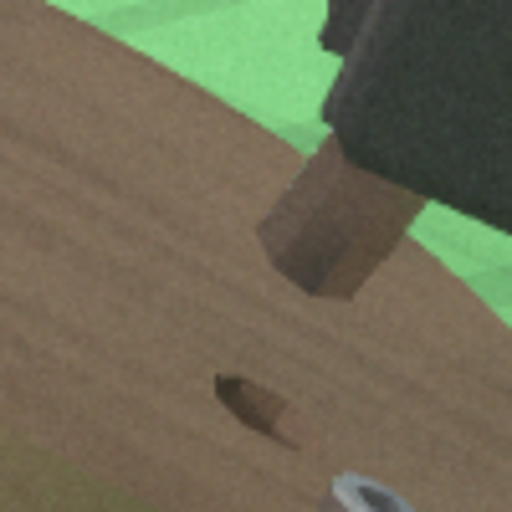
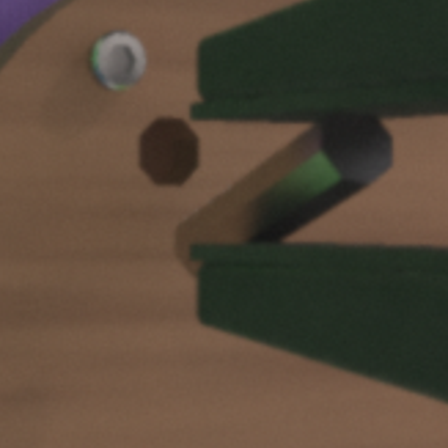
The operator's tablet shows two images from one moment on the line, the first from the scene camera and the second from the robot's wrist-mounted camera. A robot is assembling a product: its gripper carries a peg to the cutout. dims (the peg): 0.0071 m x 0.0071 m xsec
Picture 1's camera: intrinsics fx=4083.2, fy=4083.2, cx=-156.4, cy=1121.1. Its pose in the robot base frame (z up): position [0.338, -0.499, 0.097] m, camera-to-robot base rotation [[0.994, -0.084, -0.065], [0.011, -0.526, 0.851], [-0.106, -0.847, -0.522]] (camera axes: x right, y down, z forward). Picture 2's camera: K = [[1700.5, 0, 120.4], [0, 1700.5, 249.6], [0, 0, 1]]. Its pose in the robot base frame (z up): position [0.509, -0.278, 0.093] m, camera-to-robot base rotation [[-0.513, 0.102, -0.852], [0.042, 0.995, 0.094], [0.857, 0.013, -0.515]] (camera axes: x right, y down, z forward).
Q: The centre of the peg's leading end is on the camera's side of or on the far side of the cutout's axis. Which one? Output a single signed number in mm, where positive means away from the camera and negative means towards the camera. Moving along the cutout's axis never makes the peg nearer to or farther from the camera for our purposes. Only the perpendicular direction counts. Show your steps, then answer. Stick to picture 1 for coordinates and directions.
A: Picture 1: leading end at (310,253), cutout at (267,413)
Picture 2: leading end at (206,246), cutout at (169,151)
Let g be the gap along the axis, d the offset away from picture 1's camera, and s the offset to the right in picture 1
s ≈ -3.0 mm
In picture 1 it looks 9.3 mm out along the axis: 0.95 g + 0.33 d = 9.3
In picture 2 it looks 10.0 mm across the axis (down is positive): 0.96 d - 0.27 s = 10.0
Solving: g = 6.5 mm, d = 9.6 mm
Answer: 9.6
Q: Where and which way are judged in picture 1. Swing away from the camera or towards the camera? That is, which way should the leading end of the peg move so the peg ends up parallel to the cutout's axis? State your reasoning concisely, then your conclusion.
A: If it were straight, the peg would be seen about 73° from end-on
It's seen about 56° from end-on
Its rear end leans 73 - 56 = 17° towards the camera, so its leading end points away from the camera
Answer: Towards
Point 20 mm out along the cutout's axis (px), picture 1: (451,126)
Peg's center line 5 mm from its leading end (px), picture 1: (354,196)
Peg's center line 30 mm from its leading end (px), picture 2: (350,148)
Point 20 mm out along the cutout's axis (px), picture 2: (262,145)
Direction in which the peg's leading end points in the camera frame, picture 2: [-0.38, 0.29, 0.88]
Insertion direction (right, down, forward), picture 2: [-0.42, -0.02, 0.91]
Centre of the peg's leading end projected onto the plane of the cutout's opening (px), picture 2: (177,245)
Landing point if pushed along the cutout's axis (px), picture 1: (254,342)
